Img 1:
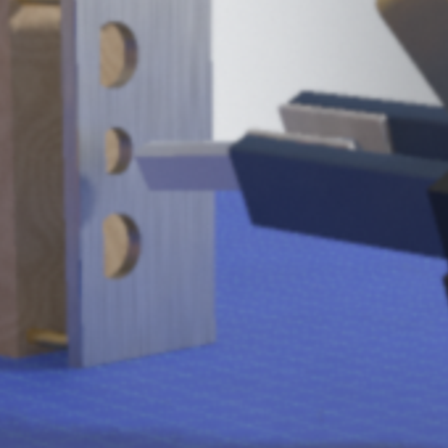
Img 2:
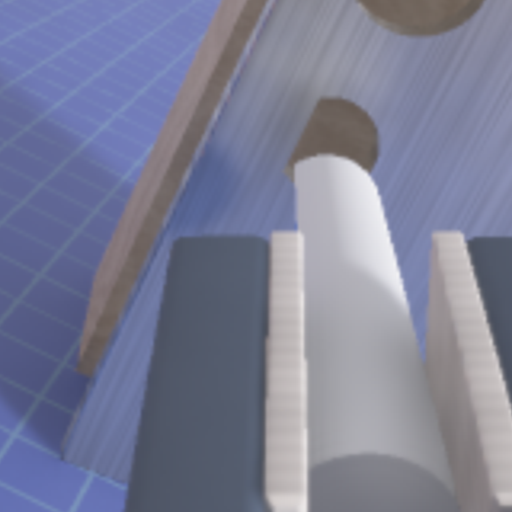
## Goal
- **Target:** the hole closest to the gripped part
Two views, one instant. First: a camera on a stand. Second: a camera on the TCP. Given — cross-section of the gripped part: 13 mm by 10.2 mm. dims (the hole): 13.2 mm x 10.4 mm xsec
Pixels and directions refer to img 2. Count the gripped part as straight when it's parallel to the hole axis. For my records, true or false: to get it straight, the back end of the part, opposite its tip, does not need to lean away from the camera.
False
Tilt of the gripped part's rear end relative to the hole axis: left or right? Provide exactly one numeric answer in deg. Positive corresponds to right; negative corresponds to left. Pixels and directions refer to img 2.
-1
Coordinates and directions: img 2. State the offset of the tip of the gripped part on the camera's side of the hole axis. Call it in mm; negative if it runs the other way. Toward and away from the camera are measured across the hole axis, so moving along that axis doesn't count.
-2.8
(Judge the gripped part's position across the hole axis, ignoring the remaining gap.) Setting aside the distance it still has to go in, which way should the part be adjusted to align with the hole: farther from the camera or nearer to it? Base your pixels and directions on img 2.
Nearer
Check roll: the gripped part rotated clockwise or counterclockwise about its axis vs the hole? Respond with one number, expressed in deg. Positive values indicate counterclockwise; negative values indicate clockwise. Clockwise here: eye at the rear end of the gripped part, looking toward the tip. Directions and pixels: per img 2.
25
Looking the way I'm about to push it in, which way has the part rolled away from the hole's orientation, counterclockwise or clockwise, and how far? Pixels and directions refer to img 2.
Counterclockwise, 25°.
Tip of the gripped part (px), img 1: [150, 166]
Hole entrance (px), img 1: [116, 151]
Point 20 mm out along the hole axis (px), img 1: [167, 155]
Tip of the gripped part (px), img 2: [325, 208]
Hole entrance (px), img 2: [328, 146]
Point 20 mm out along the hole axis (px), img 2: [341, 205]
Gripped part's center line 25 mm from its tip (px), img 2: [334, 278]
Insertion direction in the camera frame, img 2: [-0.05, -0.45, 0.89]
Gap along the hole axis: 13.2 mm
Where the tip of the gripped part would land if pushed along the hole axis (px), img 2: [317, 169]
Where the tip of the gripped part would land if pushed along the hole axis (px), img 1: [116, 163]
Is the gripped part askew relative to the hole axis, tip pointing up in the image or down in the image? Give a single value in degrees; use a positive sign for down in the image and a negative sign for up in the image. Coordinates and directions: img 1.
4
